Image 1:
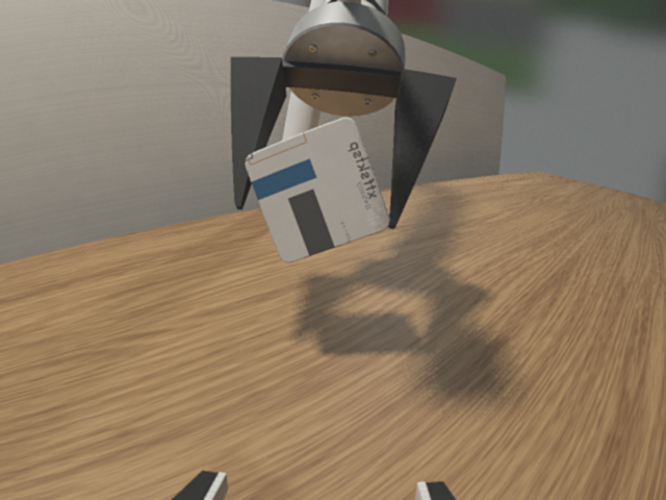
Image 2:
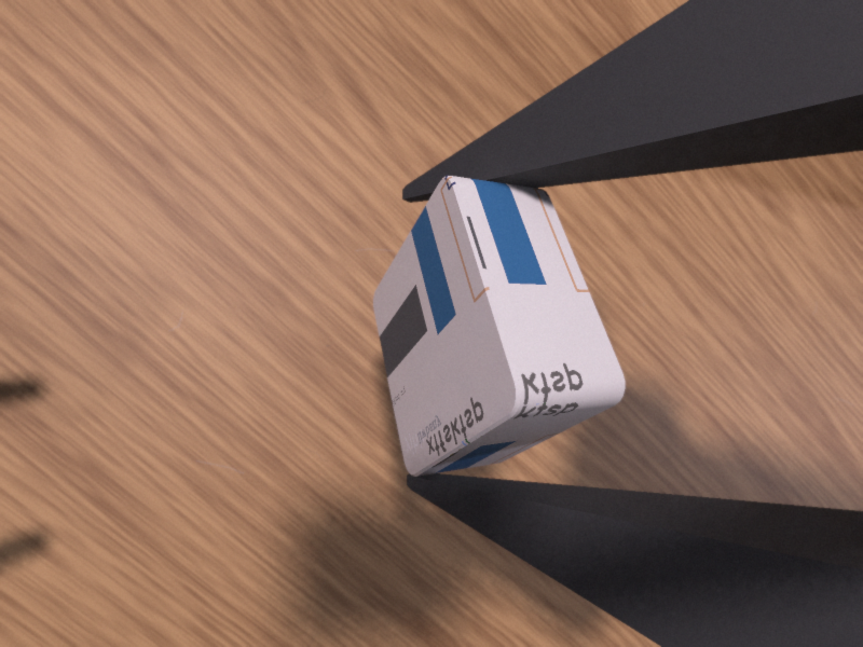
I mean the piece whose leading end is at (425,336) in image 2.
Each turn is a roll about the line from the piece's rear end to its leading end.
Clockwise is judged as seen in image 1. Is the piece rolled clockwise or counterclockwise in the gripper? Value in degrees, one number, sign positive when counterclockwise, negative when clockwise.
26.9

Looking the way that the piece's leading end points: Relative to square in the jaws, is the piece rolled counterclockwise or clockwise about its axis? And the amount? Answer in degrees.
26.9 degrees clockwise
